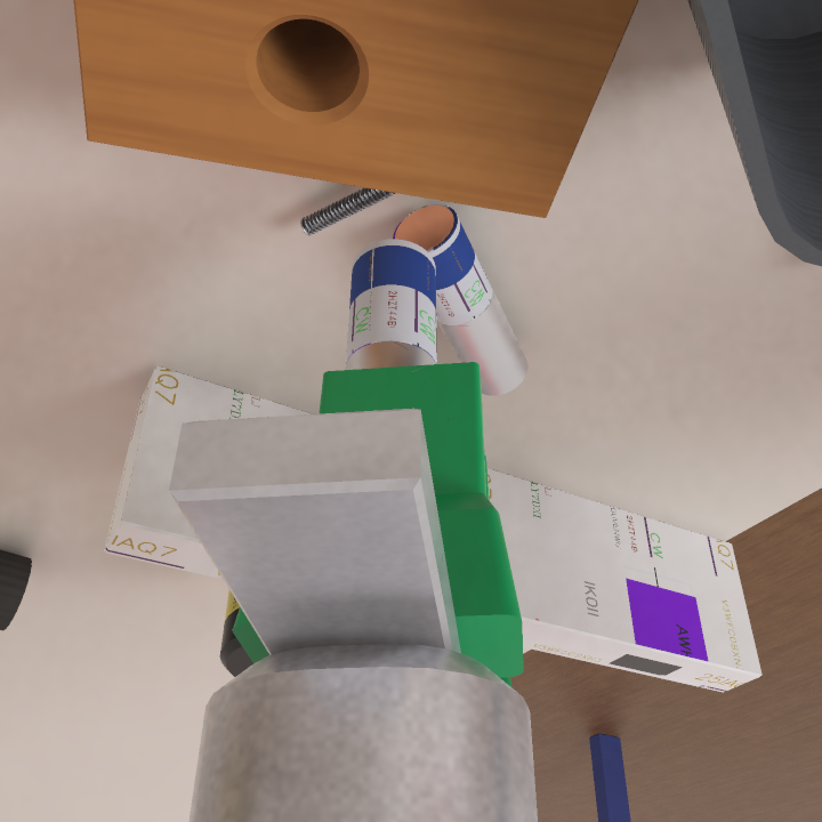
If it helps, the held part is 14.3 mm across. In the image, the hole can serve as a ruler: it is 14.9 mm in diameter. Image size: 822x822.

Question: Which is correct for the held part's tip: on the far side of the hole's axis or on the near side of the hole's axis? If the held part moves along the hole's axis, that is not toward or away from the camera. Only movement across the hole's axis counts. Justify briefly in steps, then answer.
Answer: Tip at (394, 268), hole at (307, 73)
Gap along the axis ≈ 4.4 mm
Pushed straight in, it lands at (394, 251)
Its miss has a component of 167.7 px to the far side
Scale that way ≈ 5.1 px/mm
Offset = 167.7 / 5.1 = 32.9 mm
Answer: far side
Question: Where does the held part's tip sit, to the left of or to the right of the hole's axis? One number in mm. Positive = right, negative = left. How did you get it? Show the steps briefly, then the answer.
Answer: Tip at (394, 268), hole at (307, 73)
Gap along the axis ≈ 4.4 mm
Pushed straight in, it lands at (394, 251)
Its miss has a component of 98.4 px right
Scale that way ≈ 6.33 px/mm
Offset = 98.4 / 6.33 = 15.5 mm
Answer: +15.5
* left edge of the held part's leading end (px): (352, 265)
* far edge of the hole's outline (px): (306, 117)
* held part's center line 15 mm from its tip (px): (392, 334)
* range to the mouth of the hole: 13.8 cm
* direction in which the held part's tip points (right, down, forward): [0.01, -0.80, 0.60]
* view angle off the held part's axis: 44°
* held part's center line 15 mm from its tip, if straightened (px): (392, 334)
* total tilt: 0°
